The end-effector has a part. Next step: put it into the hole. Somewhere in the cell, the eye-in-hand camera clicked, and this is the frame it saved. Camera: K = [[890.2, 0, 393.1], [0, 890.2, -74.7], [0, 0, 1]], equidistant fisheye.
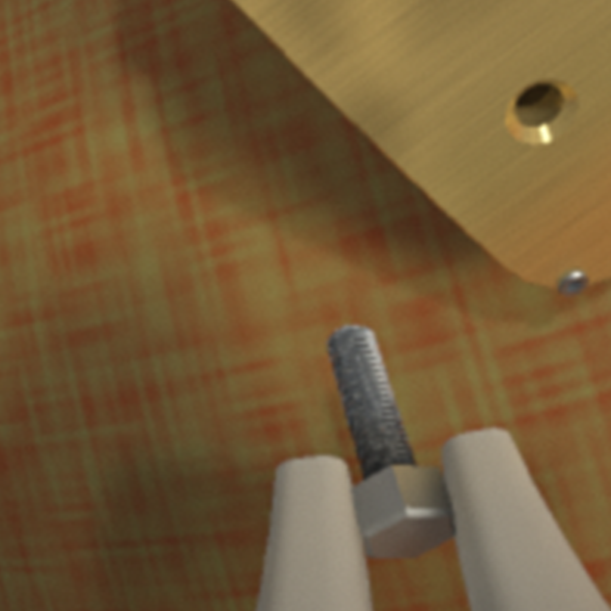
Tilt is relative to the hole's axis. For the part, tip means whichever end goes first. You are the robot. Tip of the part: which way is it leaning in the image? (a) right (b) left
b
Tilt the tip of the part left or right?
Right
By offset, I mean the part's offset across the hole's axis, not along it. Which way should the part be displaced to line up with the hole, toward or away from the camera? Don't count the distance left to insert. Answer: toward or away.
toward
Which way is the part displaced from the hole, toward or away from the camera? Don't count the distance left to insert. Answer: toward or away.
away
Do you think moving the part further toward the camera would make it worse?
No
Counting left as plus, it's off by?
30 mm
